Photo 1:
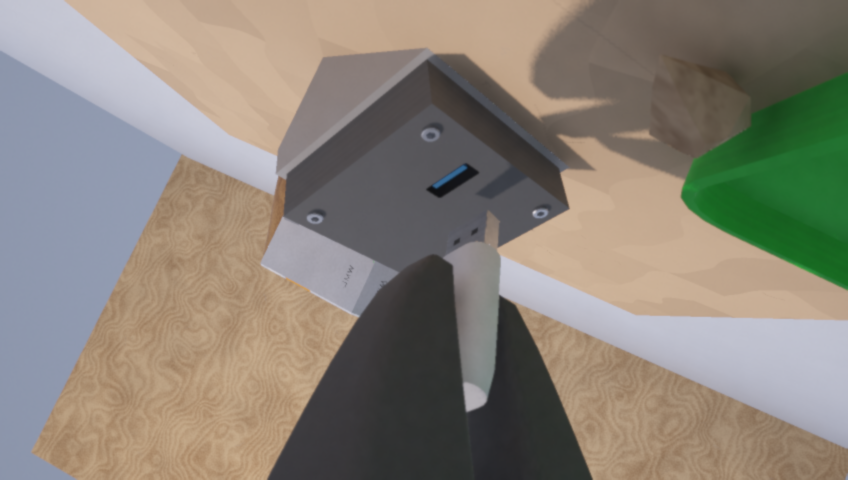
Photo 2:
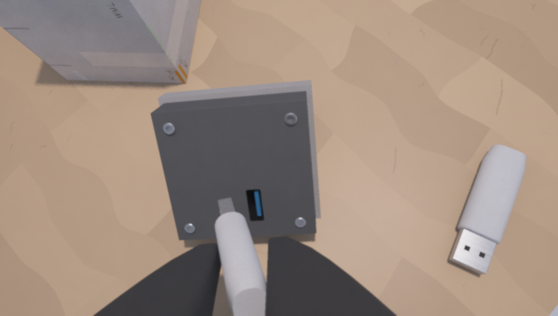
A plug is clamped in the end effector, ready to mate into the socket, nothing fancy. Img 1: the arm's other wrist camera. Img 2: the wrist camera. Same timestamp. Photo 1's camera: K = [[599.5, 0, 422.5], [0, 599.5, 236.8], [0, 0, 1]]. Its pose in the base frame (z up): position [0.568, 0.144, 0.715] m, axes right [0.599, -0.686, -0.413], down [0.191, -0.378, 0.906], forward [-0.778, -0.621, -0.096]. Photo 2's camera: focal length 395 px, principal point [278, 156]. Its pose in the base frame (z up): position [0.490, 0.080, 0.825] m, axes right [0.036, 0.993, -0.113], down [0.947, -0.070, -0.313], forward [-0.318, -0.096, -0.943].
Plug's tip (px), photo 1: [473, 226]
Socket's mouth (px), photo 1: [452, 181]
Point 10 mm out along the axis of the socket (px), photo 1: [456, 215]
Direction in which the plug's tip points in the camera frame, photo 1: [0.14, -0.66, 0.73]
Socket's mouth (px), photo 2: [255, 205]
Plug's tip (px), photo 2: [227, 214]
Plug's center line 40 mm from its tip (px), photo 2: [246, 289]
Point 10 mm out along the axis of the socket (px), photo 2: [251, 220]
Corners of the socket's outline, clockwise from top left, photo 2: [245, 189], [260, 188], [264, 220], [250, 221]
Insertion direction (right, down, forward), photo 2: [0.06, -0.37, 0.93]
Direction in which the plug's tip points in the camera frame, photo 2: [-0.24, -0.33, 0.91]
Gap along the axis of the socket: 0.008 m
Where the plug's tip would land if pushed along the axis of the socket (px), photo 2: [231, 202]
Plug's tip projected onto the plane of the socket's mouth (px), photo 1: [469, 199]
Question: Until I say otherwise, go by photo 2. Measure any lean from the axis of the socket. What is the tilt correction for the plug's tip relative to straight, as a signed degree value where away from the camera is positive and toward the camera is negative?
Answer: -6.8°
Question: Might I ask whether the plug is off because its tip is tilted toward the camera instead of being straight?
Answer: No
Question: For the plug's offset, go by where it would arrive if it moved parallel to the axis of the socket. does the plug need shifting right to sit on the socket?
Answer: yes
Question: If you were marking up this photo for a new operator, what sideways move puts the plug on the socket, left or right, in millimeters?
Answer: Right, 8 mm
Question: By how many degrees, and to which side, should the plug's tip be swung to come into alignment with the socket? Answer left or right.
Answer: 16.2 degrees, right
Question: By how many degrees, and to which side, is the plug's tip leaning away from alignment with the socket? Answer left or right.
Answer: 16.2 degrees, left
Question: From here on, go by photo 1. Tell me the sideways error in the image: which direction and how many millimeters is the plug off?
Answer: Right, 4 mm
